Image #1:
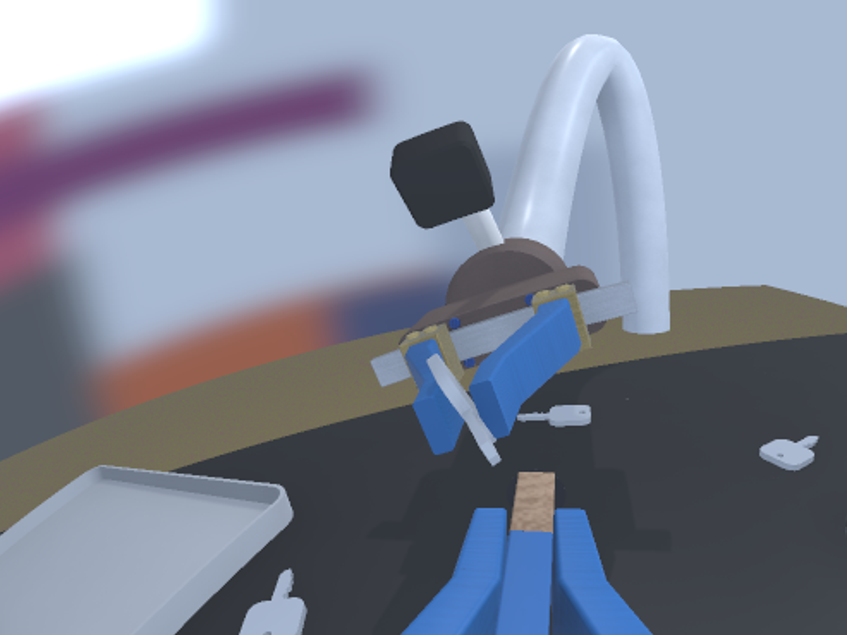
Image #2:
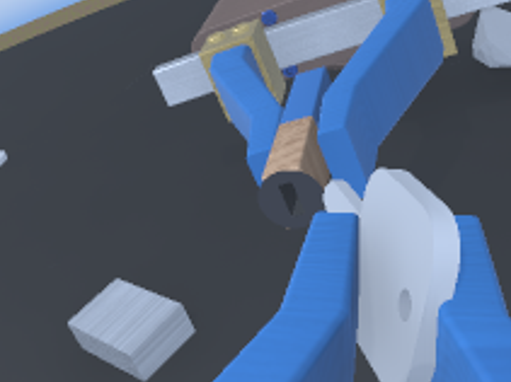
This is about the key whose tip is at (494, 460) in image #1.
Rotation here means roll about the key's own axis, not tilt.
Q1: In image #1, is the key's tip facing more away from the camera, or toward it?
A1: toward
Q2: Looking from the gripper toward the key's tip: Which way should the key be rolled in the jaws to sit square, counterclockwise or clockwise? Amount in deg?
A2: 10° counterclockwise
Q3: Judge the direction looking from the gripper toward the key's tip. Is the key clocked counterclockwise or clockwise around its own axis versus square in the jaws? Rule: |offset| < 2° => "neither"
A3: clockwise
